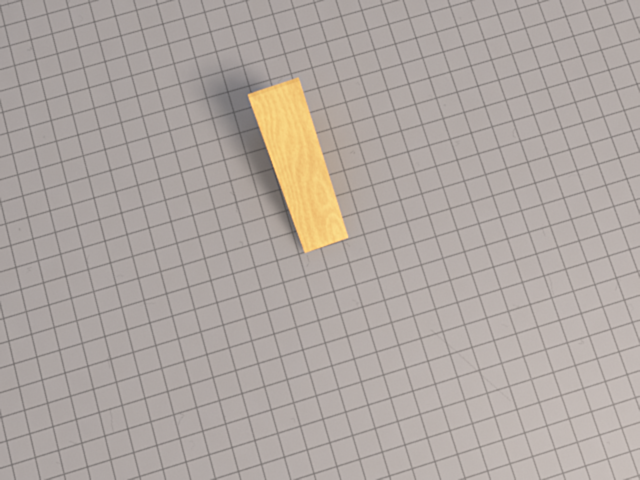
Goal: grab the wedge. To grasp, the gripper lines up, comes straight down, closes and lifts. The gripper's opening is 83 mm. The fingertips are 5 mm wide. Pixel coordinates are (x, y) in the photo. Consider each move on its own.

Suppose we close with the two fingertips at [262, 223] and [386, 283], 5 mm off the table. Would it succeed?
No.

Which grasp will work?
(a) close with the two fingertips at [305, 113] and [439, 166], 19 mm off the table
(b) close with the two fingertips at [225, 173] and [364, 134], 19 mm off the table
(b)

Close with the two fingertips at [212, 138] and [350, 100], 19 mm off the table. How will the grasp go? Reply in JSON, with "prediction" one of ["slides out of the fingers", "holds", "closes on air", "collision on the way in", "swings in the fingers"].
{"prediction": "holds"}

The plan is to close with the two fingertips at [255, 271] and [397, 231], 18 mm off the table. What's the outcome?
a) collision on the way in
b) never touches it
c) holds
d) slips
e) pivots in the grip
b

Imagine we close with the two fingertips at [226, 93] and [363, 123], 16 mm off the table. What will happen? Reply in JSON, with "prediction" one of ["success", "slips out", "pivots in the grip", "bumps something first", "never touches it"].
{"prediction": "slips out"}

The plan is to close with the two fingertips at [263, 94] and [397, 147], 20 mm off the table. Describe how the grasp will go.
It slips out as the fingers close.

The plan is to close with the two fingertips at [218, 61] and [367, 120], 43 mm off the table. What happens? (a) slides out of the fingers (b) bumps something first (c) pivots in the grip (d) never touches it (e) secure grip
d

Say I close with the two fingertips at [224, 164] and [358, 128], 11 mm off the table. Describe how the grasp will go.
It's held firmly, and lifts cleanly.

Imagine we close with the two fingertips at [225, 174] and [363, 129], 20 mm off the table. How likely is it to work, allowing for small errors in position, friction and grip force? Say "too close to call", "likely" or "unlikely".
likely

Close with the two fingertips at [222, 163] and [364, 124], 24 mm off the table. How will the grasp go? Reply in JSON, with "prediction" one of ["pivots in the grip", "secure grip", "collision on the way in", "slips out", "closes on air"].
{"prediction": "secure grip"}

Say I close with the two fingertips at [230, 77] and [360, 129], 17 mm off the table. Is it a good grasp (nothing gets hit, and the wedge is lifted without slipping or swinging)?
No.
